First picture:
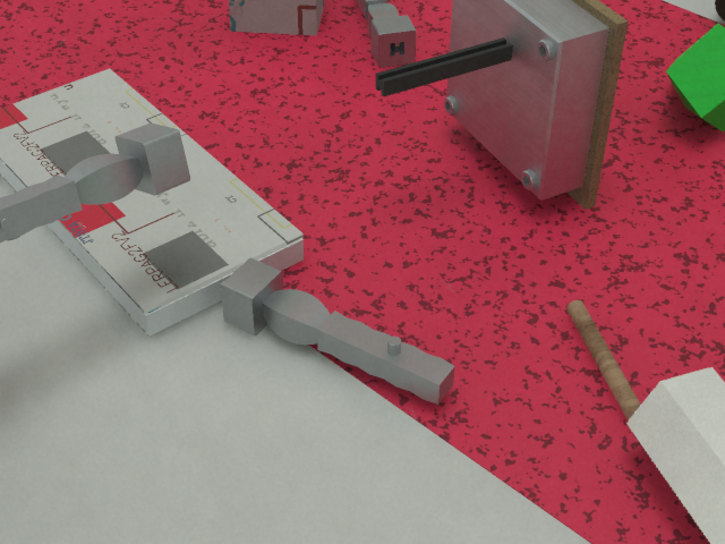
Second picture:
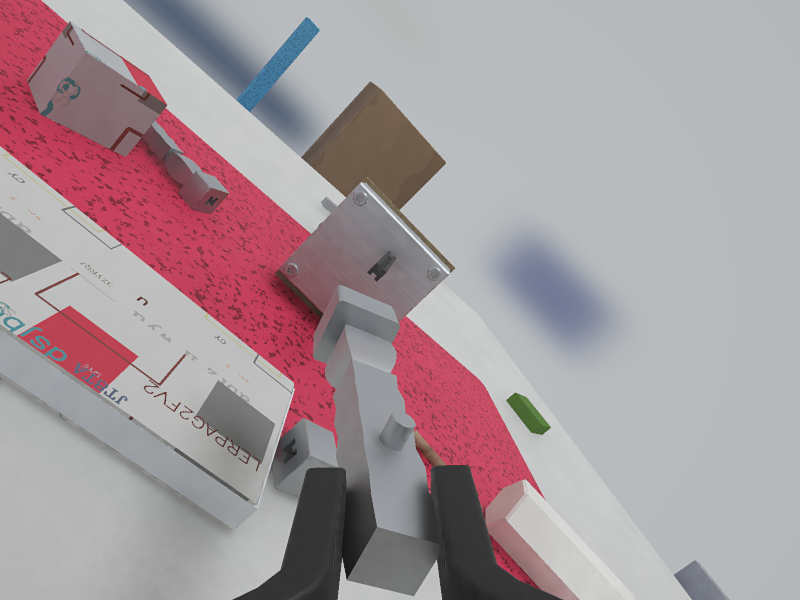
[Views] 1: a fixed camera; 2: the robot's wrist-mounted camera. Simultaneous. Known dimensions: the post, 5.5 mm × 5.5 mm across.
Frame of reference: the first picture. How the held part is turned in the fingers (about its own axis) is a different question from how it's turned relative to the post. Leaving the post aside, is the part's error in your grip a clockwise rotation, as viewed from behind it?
Yes
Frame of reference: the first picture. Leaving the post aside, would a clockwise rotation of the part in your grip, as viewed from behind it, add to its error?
Yes
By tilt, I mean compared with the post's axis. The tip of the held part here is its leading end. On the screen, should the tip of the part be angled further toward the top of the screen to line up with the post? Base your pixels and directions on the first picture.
No
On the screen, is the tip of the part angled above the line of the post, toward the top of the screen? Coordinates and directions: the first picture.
Yes
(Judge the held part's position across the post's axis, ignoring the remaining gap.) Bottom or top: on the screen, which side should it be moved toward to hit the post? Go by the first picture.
top
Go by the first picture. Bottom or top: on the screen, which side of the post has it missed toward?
bottom
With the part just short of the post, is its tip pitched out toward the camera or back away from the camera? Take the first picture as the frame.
Back away from the camera
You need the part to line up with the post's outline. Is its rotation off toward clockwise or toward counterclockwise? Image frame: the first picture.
It's off toward counterclockwise.
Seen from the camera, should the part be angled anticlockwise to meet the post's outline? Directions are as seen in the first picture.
No
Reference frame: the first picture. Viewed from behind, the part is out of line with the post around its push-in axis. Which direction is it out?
Counterclockwise
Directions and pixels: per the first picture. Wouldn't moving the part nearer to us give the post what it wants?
No
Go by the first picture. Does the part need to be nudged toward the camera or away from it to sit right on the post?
Away from it
